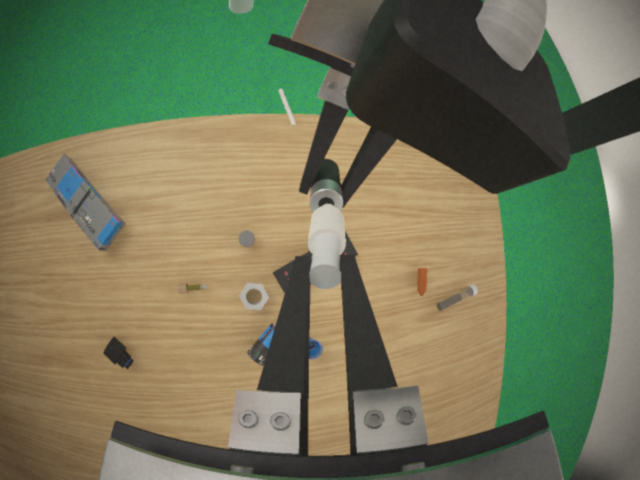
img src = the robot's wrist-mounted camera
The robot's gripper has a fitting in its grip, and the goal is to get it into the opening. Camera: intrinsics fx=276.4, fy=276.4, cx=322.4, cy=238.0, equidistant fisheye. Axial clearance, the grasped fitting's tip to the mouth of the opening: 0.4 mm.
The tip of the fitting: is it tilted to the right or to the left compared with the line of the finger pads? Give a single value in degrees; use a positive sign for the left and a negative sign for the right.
-2
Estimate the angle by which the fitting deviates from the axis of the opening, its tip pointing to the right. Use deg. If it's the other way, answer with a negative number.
2
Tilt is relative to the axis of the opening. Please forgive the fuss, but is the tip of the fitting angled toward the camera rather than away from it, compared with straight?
No
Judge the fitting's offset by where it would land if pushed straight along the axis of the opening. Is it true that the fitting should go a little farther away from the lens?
No
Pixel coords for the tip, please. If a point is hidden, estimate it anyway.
(328, 209)
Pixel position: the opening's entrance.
(326, 204)
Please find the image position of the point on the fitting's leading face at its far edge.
(328, 215)
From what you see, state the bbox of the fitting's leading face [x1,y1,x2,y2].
[321, 203, 335, 215]
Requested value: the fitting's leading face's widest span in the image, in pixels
14
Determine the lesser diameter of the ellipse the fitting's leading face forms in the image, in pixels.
12
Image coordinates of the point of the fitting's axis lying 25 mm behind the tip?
(327, 234)
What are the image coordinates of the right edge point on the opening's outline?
(334, 204)
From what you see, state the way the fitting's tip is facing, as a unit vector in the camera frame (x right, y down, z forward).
[0.04, -0.56, 0.83]
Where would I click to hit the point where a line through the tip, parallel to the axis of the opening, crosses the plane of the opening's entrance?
(328, 209)
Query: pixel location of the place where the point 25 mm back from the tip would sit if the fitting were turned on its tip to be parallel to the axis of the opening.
(328, 236)
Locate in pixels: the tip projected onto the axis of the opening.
(326, 204)
